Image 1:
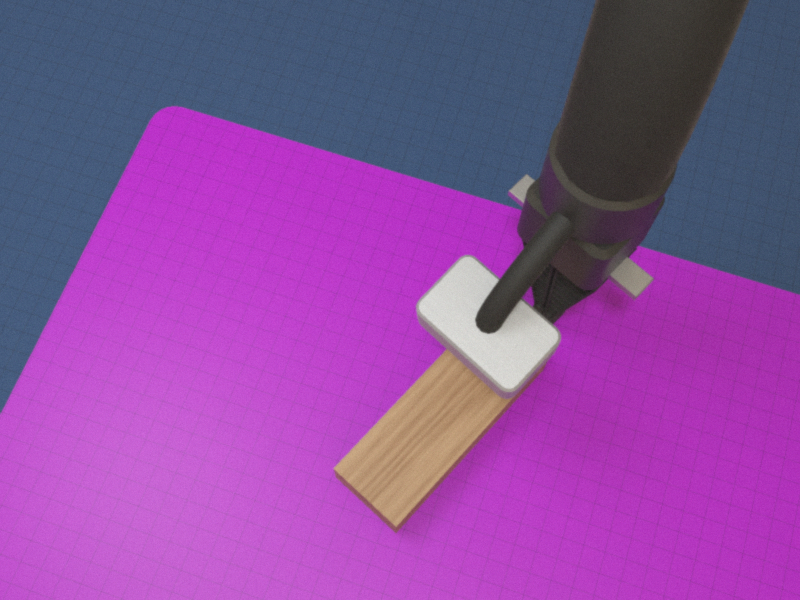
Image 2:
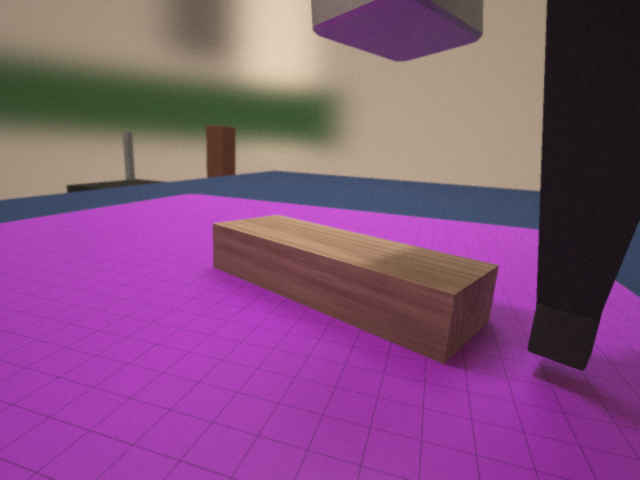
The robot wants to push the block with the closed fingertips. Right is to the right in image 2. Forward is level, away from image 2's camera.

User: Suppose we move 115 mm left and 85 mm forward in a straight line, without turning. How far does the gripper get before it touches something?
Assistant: About 22 mm
